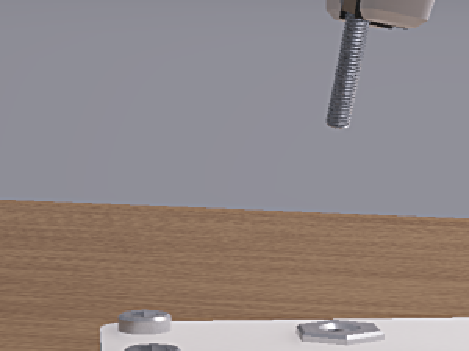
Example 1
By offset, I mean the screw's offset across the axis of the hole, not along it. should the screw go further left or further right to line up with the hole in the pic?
further right

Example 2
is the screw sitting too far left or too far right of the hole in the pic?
too far left

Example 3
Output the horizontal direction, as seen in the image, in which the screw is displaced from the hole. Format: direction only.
left

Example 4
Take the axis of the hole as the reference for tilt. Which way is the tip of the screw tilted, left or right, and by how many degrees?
Left, 9 degrees

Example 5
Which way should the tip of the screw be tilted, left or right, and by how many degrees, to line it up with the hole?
Right, 9 degrees

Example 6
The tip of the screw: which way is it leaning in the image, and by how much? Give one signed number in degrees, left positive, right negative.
9°

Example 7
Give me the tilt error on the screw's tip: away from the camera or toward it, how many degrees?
Away from the camera, 23°

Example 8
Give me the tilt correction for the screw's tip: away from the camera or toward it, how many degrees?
Toward the camera, 23°
